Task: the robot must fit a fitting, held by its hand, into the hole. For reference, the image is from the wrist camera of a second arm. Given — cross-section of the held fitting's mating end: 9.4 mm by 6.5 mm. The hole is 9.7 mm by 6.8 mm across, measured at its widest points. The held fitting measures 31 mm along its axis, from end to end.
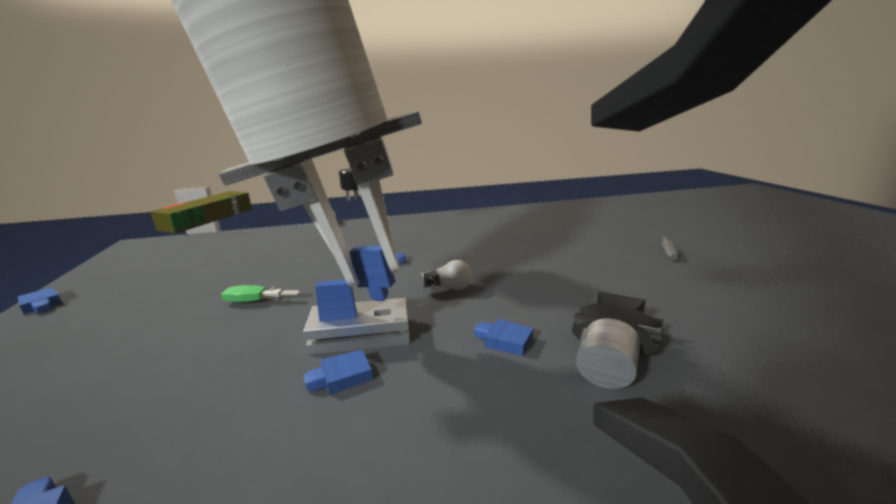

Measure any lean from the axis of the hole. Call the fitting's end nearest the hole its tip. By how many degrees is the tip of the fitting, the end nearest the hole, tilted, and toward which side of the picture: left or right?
7.6° to the right
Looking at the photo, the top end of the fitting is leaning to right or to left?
left
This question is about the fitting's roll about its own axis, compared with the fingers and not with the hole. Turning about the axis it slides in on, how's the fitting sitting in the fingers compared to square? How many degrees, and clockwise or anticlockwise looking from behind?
27.4 degrees clockwise
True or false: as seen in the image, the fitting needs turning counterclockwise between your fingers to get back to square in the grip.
True
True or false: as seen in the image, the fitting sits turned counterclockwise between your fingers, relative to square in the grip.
False
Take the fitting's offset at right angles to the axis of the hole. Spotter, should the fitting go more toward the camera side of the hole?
No
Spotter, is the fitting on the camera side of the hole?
Yes
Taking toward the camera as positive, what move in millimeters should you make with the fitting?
-3.7 mm
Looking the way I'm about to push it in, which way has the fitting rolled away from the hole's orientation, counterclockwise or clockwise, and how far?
Clockwise, 26.3°.
